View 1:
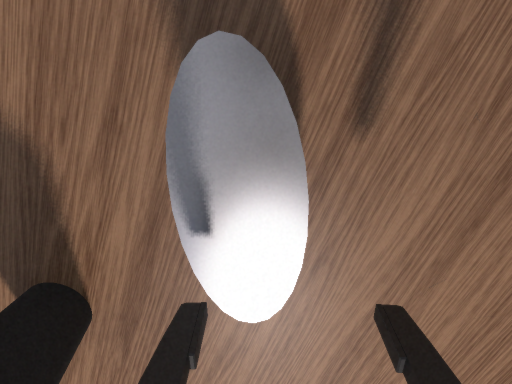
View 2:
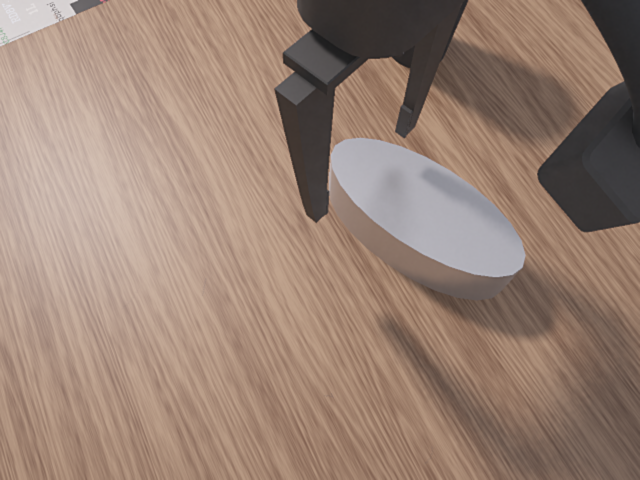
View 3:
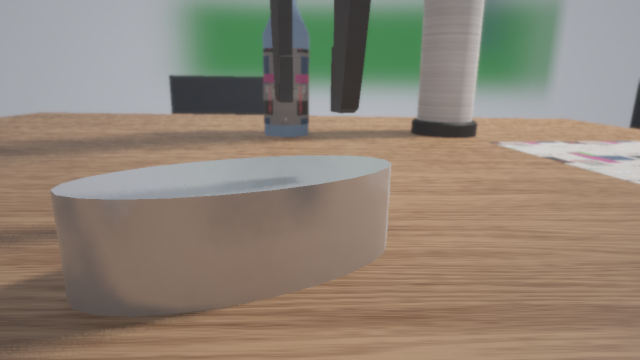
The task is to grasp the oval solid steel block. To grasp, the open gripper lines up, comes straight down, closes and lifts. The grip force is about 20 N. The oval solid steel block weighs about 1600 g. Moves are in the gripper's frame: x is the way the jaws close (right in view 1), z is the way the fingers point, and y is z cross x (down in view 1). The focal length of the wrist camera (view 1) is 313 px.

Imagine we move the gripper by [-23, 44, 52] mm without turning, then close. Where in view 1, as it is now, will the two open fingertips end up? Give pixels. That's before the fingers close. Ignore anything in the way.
[188, 300] and [294, 301]

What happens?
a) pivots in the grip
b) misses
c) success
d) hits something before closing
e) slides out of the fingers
b

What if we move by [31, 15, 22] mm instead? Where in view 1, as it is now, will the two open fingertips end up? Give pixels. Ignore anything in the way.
[284, 298] and [421, 300]

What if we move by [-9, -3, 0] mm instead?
[182, 302] and [350, 304]
